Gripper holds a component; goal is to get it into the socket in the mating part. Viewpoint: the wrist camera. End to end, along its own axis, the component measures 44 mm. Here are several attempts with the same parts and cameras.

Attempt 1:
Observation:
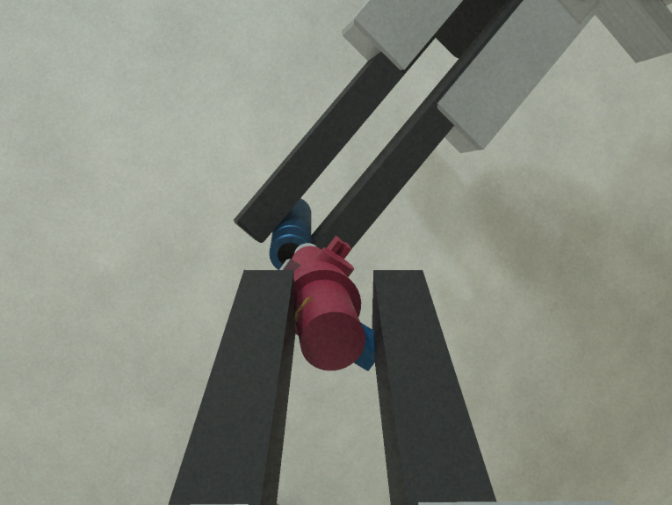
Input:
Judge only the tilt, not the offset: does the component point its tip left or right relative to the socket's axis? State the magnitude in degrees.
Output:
6 deg left

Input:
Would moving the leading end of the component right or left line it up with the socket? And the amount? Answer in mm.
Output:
4 mm left

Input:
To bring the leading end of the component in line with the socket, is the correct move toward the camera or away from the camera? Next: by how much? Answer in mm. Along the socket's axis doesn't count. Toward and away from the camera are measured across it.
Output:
8 mm away
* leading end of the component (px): (307, 255)

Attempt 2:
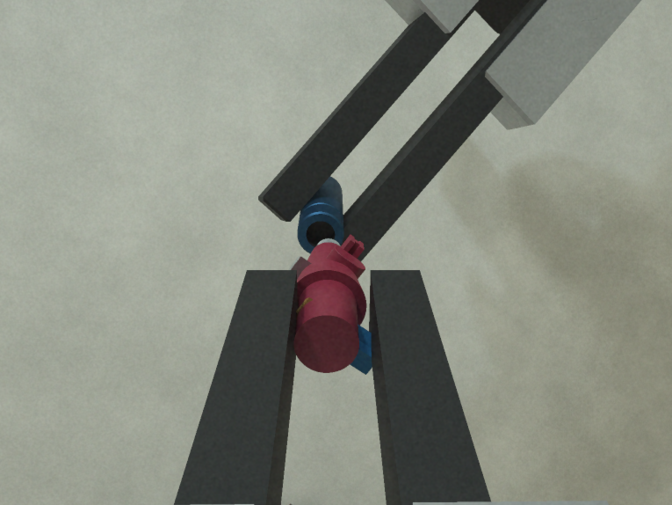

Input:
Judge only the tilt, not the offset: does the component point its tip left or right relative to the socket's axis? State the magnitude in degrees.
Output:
0 deg

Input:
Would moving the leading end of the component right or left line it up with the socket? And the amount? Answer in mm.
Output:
2 mm left

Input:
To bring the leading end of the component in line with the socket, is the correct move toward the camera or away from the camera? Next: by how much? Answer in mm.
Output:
1 mm toward
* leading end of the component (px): (328, 250)

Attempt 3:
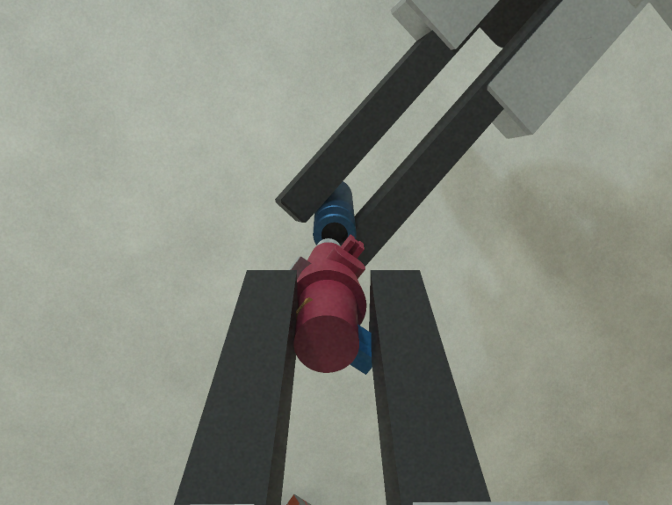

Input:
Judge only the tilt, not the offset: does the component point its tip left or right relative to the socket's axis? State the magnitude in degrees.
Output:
0 deg

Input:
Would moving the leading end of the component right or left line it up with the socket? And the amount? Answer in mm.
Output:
1 mm right

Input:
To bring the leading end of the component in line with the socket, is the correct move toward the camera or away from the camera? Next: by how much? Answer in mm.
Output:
3 mm away
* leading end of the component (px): (328, 250)

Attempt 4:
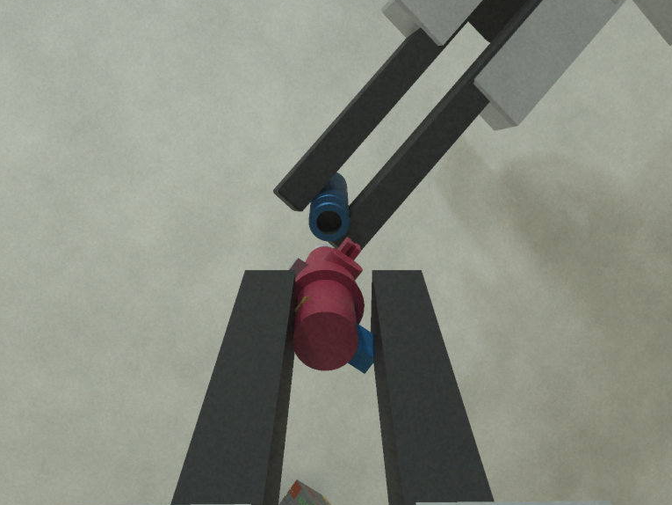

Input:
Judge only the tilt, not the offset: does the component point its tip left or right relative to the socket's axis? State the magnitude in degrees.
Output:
1 deg left

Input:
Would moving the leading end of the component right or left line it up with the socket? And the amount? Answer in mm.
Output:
1 mm right

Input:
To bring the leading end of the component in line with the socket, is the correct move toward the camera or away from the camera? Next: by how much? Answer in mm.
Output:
2 mm away
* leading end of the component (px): (324, 255)

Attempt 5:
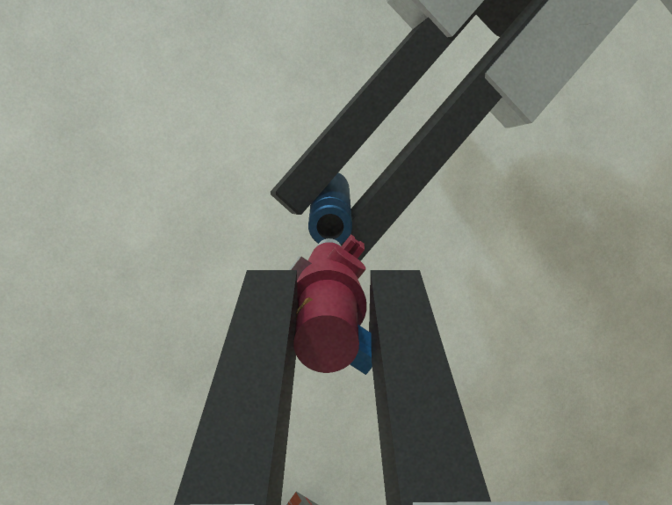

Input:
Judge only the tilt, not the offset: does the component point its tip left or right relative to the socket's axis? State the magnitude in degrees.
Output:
0 deg

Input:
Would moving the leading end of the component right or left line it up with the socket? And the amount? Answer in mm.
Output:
0 mm
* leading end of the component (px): (329, 250)

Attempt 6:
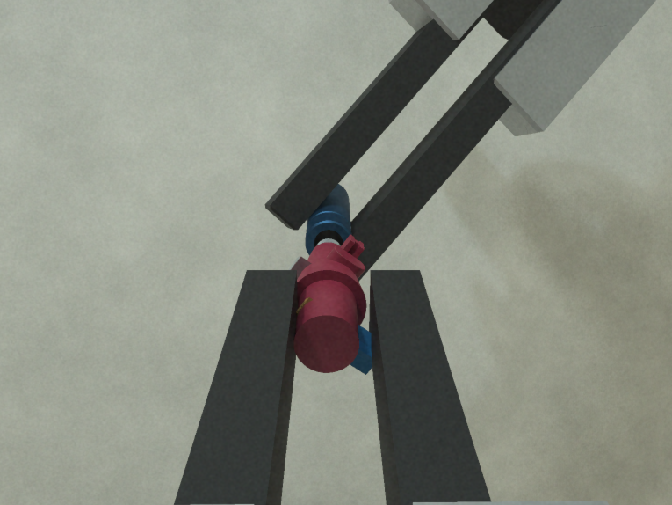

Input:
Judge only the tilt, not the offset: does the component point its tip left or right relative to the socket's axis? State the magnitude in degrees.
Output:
0 deg

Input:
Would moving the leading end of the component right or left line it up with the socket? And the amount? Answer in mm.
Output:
0 mm

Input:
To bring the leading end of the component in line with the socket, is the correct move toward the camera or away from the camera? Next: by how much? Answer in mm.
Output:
0 mm
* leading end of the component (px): (328, 250)

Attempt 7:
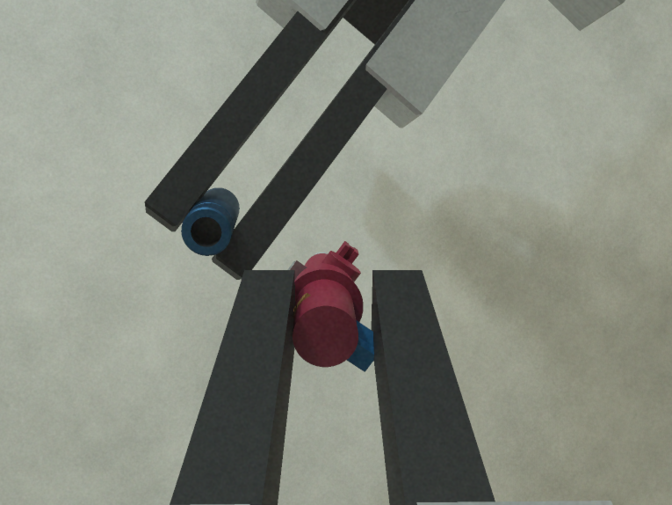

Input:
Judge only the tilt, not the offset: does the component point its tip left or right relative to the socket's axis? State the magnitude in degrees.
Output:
3 deg right

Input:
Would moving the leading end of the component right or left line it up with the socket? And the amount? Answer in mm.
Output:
26 mm left

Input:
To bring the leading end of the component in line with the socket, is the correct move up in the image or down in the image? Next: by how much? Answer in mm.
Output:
8 mm up
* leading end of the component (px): (321, 264)

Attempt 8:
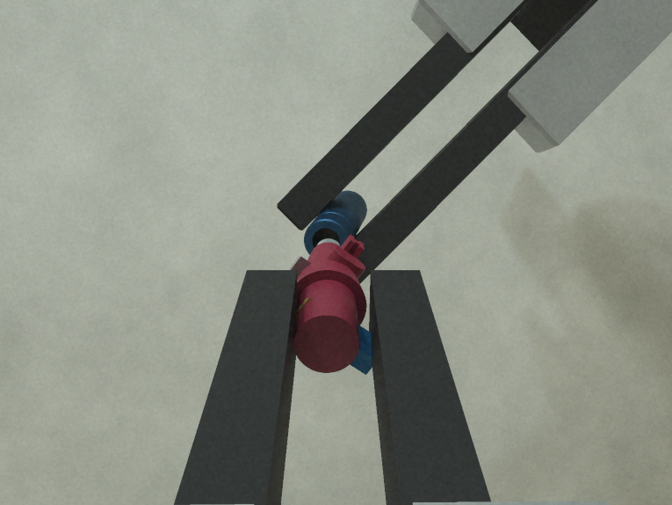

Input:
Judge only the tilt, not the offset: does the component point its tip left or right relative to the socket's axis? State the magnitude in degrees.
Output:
10 deg left

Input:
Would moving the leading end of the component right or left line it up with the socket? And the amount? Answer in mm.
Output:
2 mm left

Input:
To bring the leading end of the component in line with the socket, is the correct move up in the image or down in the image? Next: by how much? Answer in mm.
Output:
0 mm
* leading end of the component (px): (328, 250)
